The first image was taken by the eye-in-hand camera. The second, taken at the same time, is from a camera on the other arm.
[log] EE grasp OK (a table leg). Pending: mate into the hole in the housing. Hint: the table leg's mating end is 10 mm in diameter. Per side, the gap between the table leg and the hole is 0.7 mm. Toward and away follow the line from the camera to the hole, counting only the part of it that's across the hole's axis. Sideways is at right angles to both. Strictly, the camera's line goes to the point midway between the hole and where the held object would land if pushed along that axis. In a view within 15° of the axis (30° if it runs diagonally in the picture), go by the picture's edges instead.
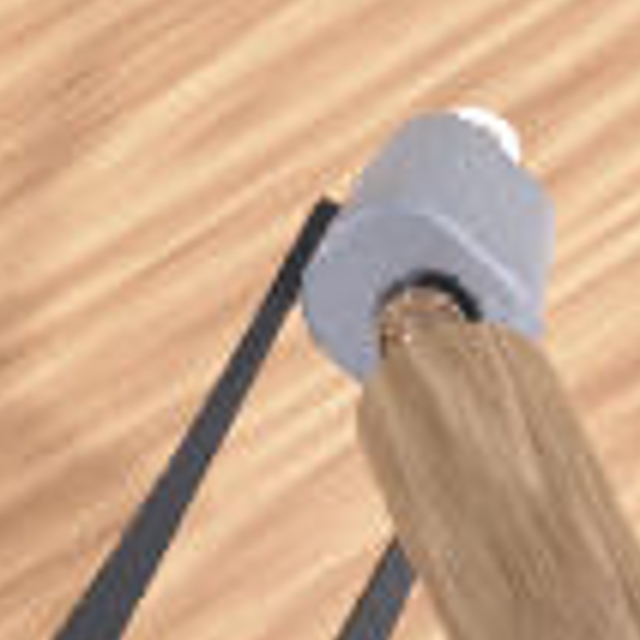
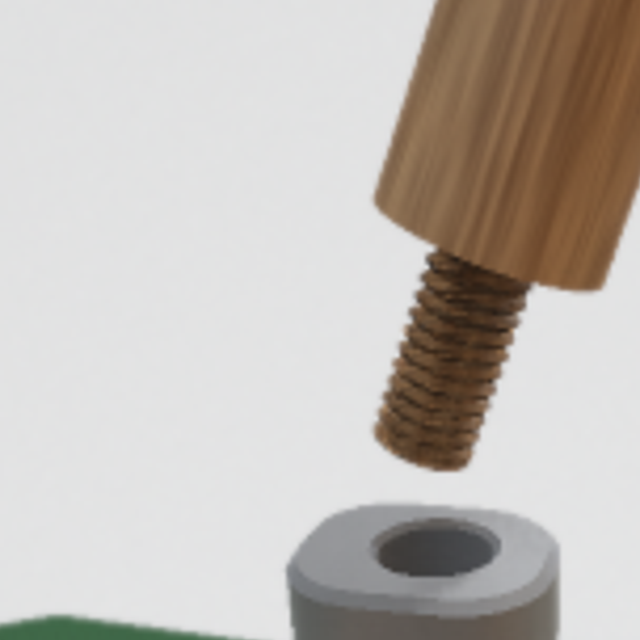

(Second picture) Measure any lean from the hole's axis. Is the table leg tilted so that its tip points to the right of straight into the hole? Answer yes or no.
no
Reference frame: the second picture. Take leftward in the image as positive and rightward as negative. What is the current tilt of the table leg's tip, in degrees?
20°
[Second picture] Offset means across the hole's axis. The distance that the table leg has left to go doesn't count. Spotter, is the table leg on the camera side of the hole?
No
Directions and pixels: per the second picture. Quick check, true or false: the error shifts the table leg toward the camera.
False
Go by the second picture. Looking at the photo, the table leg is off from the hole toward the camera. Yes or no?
No
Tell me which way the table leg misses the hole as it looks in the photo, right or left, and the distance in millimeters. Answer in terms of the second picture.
Left, 1.0 millimeters
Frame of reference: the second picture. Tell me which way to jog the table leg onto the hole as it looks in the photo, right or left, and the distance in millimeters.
Right, 1.0 millimeters
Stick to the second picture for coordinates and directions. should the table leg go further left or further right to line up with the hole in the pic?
further right
